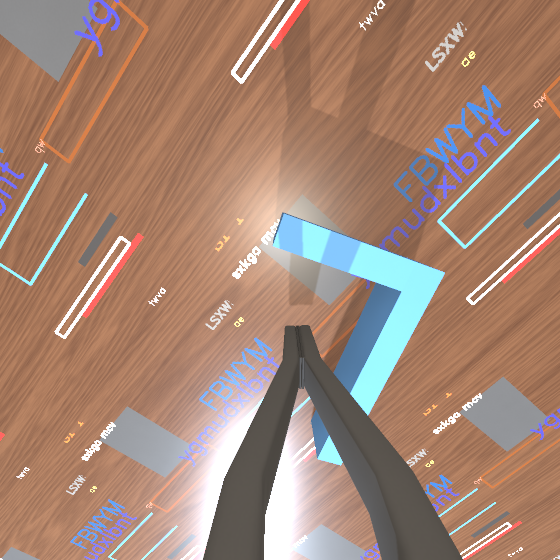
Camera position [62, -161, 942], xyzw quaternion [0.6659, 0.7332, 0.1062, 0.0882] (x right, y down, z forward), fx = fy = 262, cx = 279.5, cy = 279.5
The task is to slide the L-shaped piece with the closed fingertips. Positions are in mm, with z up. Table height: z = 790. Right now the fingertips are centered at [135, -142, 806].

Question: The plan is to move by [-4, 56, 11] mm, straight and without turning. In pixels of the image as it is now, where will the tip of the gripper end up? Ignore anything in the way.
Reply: [402, 350]

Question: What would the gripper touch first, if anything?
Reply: The L-shaped piece

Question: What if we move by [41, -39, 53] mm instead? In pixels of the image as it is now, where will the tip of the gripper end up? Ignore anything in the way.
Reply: [203, 481]

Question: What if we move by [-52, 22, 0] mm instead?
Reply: [350, 254]

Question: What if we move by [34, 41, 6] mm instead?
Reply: [360, 400]

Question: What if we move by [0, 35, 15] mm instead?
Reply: [364, 359]
